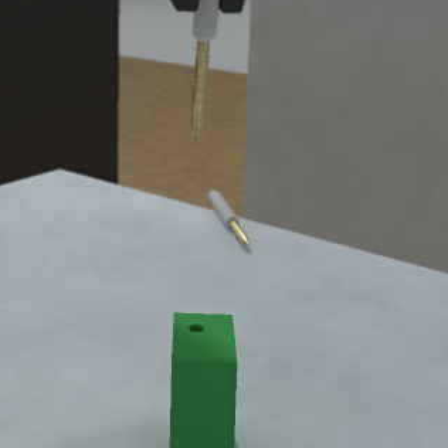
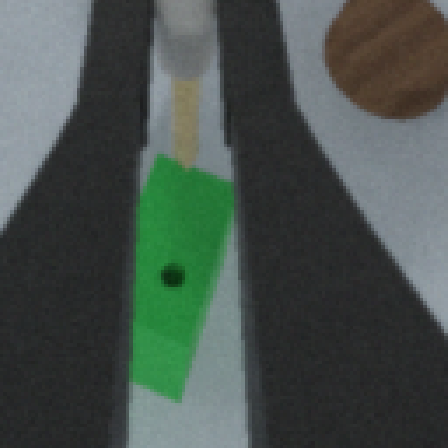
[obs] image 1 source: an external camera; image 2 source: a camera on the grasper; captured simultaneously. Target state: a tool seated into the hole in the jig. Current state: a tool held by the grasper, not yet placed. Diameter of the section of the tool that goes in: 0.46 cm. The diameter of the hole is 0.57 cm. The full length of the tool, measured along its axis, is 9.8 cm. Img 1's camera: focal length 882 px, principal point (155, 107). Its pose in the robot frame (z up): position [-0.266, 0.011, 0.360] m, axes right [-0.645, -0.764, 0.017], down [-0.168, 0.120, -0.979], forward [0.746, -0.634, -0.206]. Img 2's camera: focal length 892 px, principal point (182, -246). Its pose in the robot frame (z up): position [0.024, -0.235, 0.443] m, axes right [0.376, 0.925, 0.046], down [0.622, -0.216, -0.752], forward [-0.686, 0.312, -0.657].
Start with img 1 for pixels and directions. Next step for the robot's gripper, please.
Swing the tool's rear end 3° left, pivoting on its leading end. Move the tool 2 mm right and 6 mm toward the camera. Then slide it straight in.
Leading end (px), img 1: (196, 141)
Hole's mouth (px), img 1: (196, 328)
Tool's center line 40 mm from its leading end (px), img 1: (204, 31)
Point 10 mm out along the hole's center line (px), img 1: (196, 302)
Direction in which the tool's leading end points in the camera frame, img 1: [-0.07, 0.98, 0.19]
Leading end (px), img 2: (186, 168)
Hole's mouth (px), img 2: (173, 273)
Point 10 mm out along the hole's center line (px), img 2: (175, 257)
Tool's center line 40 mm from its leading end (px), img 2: (185, 48)
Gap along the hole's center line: 70 mm
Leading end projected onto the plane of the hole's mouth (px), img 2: (171, 304)
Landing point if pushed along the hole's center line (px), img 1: (191, 320)
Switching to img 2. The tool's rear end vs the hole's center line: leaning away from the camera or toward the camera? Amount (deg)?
0°
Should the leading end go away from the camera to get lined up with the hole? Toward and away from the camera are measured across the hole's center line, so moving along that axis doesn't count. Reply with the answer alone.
Yes
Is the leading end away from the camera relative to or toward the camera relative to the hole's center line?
Toward
